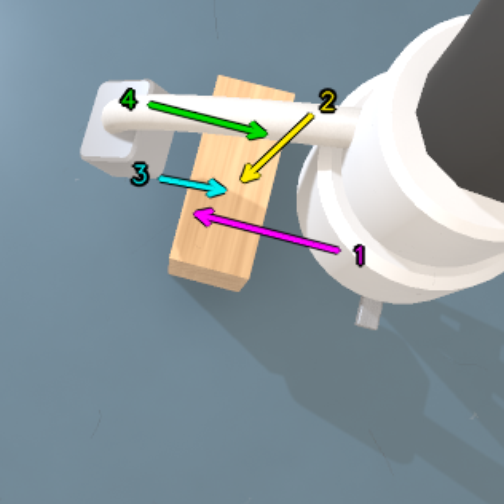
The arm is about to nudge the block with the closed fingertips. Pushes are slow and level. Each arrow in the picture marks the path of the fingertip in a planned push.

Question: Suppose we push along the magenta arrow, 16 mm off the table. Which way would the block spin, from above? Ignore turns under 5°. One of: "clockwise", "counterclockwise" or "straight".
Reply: clockwise
